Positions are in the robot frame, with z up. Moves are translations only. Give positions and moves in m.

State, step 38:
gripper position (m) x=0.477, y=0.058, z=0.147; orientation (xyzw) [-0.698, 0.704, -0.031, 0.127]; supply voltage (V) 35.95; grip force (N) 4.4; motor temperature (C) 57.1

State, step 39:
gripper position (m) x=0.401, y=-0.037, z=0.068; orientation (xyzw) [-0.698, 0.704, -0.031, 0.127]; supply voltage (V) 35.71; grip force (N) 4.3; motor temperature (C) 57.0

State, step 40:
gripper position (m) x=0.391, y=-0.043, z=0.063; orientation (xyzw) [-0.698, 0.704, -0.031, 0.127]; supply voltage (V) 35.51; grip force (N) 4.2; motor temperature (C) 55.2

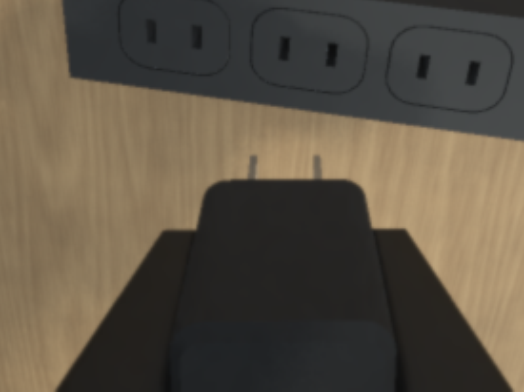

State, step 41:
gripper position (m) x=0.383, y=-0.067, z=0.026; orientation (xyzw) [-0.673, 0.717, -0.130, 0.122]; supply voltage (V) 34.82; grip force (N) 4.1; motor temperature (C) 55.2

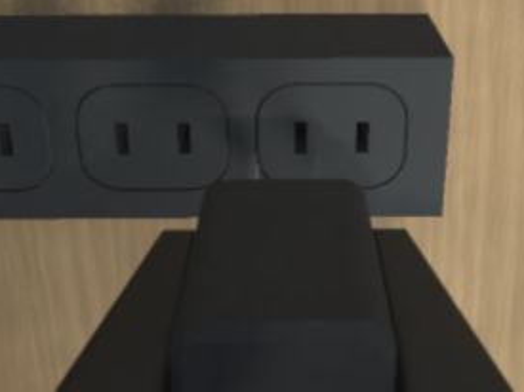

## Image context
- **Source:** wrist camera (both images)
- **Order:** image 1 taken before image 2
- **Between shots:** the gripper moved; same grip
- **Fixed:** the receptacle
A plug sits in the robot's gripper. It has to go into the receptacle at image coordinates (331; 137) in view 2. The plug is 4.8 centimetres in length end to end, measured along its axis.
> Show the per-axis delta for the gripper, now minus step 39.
x=-0.018, y=-0.030, z=-0.042

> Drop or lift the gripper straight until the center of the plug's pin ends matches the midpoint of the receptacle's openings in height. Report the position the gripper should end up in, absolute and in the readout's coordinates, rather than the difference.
x=0.383, y=-0.067, z=0.024

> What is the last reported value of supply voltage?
34.82 V
